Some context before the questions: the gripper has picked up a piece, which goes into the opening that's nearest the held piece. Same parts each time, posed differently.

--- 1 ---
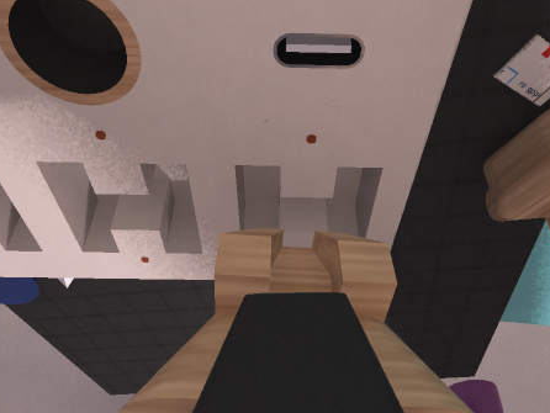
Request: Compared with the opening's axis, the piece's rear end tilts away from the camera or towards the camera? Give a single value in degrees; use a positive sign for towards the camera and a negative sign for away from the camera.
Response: 10
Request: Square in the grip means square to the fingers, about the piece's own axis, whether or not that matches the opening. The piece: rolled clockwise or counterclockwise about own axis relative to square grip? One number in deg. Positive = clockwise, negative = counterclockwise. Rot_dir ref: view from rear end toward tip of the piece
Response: 6
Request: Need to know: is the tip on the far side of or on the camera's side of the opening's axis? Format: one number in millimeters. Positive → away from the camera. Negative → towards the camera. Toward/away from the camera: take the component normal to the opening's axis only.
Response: -0.3
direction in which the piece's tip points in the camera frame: [0.00, -0.70, 0.71]

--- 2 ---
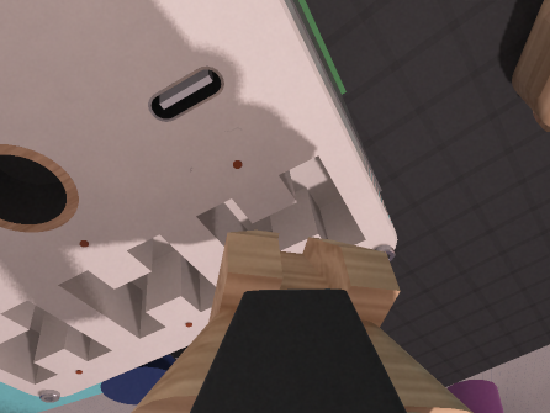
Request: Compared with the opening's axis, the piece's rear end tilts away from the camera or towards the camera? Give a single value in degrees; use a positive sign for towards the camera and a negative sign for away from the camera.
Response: 6
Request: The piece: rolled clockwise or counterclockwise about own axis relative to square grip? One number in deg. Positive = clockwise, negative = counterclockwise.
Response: 16
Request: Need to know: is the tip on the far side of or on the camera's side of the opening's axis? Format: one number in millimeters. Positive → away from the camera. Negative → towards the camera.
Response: -2.5
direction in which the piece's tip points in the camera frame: [-0.09, -0.68, 0.72]

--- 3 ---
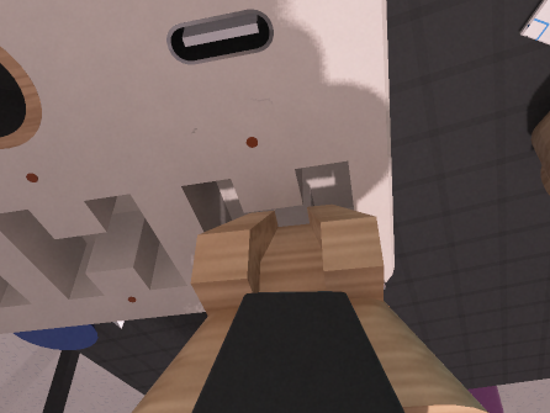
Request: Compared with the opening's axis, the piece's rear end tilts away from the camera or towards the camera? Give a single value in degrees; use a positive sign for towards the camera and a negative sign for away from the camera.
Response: 0
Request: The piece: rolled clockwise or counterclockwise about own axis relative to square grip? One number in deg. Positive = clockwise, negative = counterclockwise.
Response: -7
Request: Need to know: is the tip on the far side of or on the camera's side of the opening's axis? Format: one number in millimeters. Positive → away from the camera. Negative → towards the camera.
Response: 1.7
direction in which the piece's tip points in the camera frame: [0.00, -0.80, 0.60]

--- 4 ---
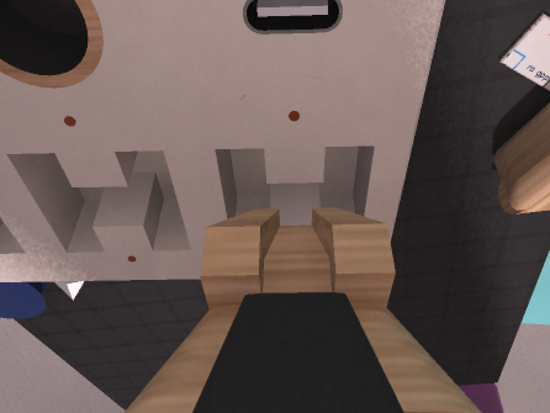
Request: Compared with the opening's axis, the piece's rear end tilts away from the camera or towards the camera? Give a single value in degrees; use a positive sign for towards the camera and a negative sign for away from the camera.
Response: 0
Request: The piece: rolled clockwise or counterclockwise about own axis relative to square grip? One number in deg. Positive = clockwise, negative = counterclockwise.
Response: 0
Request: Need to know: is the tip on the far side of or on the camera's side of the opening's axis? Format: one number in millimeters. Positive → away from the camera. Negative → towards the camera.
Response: 0.0
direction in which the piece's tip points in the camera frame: [0.00, -0.80, 0.60]

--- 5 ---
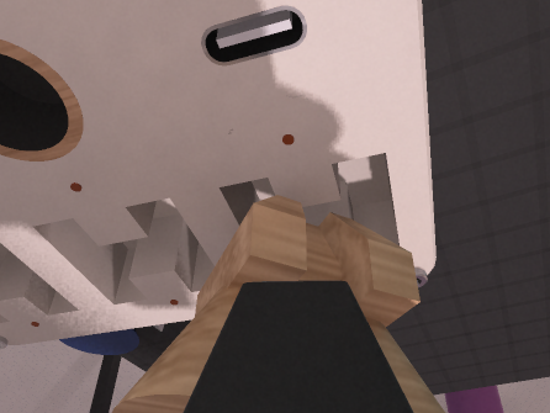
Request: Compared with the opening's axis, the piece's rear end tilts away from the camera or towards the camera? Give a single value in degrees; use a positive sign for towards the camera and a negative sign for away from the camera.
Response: -2
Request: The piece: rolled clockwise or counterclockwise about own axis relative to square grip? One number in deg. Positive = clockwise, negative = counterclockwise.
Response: 27
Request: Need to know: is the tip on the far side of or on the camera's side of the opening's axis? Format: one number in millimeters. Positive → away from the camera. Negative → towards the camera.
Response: 0.8
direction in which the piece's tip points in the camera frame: [0.01, -0.82, 0.58]

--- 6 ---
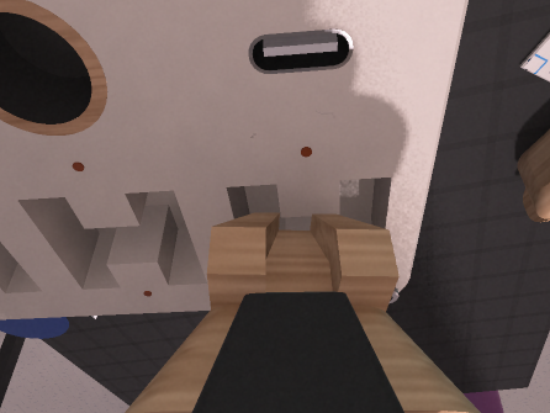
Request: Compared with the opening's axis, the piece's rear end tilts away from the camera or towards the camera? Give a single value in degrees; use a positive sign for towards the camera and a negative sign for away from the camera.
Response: 2
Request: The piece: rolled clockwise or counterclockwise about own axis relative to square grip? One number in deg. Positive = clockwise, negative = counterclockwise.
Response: 5
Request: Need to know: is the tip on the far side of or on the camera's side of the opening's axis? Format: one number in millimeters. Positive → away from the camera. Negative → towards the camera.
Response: -0.3
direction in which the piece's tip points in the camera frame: [-0.02, -0.78, 0.63]

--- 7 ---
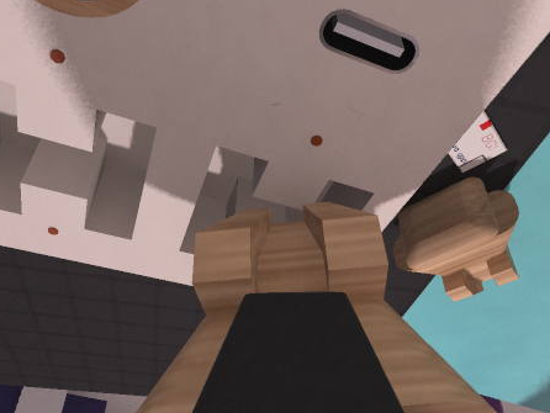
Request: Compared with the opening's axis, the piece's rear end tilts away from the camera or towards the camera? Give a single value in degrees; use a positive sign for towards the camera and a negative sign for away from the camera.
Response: -1
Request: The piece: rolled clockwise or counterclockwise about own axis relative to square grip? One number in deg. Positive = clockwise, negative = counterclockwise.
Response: -4
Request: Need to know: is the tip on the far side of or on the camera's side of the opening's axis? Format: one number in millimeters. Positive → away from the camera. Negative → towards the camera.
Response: 1.7
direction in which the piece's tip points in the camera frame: [-0.05, -0.81, 0.59]

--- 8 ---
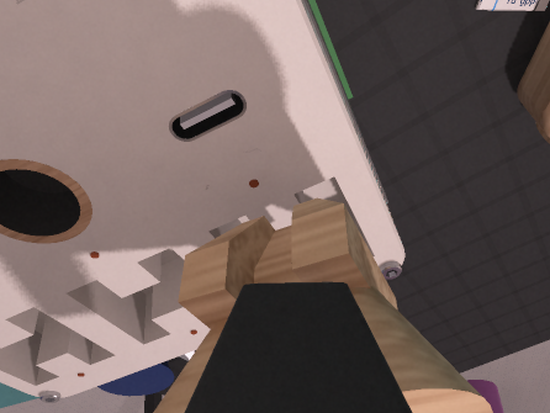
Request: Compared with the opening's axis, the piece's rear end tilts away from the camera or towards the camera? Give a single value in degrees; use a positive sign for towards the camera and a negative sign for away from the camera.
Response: -1
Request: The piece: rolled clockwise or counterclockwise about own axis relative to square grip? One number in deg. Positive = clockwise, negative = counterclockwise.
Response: -24
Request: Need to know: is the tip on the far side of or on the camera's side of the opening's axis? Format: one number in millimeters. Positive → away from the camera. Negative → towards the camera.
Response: -14.5
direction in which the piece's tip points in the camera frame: [0.00, -0.80, 0.60]
